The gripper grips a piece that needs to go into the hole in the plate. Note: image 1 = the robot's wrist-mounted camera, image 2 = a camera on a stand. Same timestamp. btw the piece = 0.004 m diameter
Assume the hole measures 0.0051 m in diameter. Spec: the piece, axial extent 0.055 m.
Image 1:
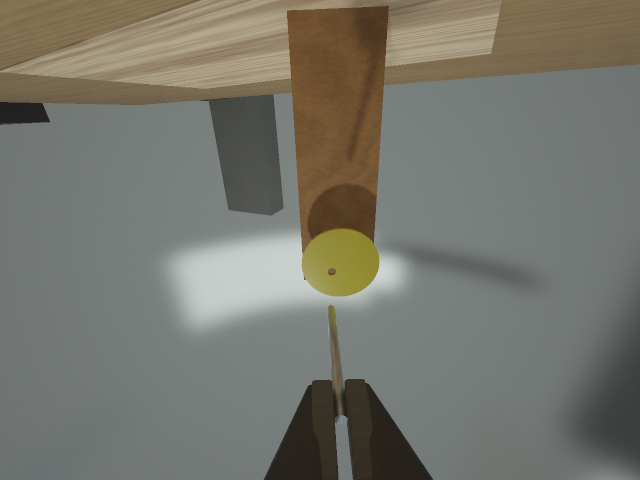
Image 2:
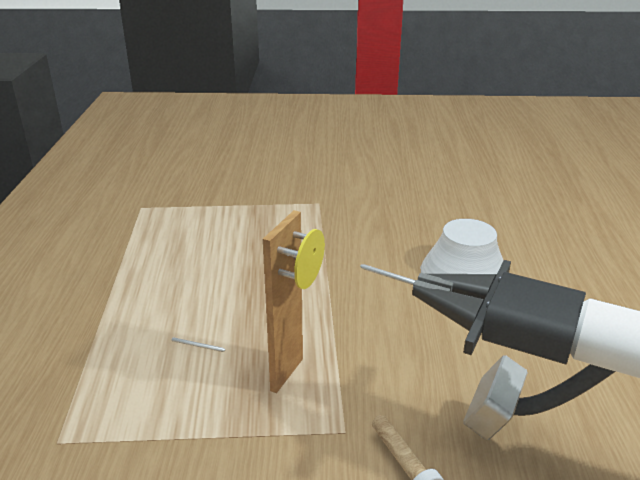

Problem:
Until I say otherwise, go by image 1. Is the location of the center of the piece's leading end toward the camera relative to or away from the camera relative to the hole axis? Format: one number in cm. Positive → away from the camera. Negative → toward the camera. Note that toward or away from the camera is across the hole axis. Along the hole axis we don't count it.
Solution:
-0.42
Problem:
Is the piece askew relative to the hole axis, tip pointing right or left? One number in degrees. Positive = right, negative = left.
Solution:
0
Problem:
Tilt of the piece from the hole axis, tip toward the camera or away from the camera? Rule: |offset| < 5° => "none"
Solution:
none
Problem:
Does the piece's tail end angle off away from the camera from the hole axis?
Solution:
No
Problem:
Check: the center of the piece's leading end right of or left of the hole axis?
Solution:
Left
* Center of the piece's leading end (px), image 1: [330, 306]
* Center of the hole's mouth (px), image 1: [331, 271]
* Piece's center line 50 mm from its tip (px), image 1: [339, 403]
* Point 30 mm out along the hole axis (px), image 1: [335, 301]
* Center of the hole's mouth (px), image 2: [314, 251]
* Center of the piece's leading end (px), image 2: [360, 265]
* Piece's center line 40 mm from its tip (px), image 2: [409, 281]
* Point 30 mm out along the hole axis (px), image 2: [349, 260]
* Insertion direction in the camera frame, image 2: [-0.89, -0.24, 0.39]
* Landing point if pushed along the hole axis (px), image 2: [315, 253]
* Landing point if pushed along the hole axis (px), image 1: [327, 266]
